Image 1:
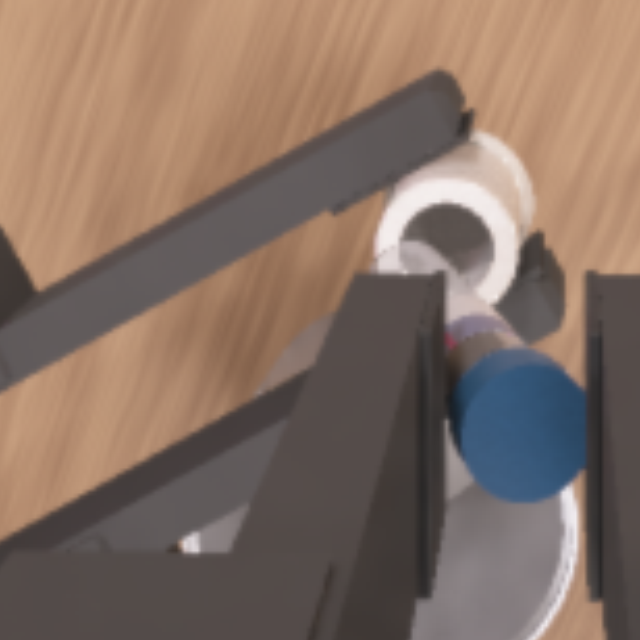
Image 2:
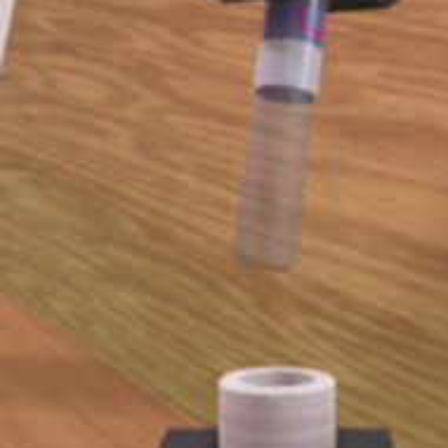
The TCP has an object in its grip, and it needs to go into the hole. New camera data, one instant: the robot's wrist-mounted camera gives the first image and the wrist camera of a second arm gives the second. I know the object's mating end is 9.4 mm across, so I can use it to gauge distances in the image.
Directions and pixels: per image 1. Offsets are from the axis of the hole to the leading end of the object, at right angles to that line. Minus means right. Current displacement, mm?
3.3 mm
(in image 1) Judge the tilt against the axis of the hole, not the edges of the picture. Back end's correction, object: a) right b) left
b
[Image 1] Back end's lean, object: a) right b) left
a
